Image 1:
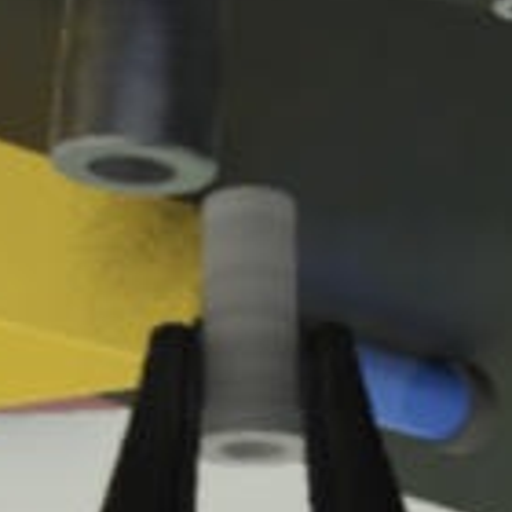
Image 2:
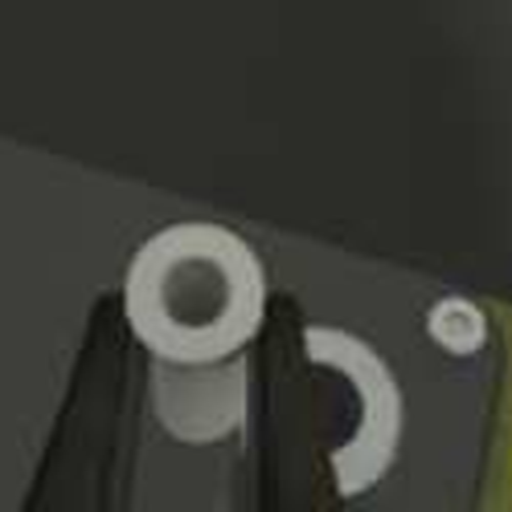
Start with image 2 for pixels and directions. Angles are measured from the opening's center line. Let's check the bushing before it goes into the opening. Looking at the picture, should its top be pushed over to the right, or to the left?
Right
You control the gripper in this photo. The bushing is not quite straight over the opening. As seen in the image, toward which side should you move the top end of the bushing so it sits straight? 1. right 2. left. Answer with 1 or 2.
1
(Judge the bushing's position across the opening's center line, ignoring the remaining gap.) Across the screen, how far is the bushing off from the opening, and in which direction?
8.8 mm to the left
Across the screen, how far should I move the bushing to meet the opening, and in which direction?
8.8 mm to the right
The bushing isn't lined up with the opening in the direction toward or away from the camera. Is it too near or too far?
Too near
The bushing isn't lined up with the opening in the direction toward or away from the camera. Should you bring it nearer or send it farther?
Farther
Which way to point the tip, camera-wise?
Toward the camera.
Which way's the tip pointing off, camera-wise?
Away from the camera.
